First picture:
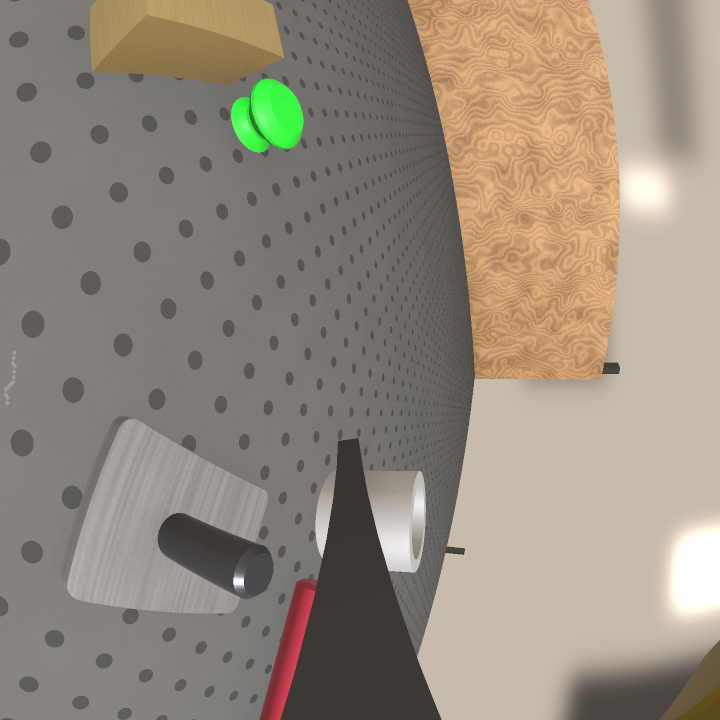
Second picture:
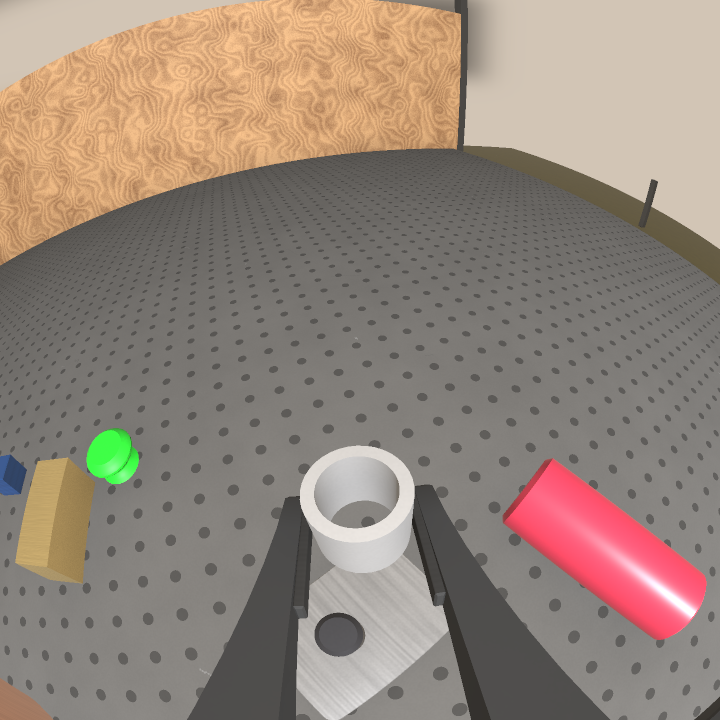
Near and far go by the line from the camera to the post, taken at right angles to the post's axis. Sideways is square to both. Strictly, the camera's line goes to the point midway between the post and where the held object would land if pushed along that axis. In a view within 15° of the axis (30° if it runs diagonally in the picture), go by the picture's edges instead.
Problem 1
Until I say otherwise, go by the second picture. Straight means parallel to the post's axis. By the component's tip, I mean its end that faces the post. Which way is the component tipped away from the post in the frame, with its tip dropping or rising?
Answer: dropping

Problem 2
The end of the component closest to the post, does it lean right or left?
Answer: It leans right.

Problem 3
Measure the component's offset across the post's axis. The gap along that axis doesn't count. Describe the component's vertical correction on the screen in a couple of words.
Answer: Move it down

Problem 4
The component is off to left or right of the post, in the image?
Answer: Right
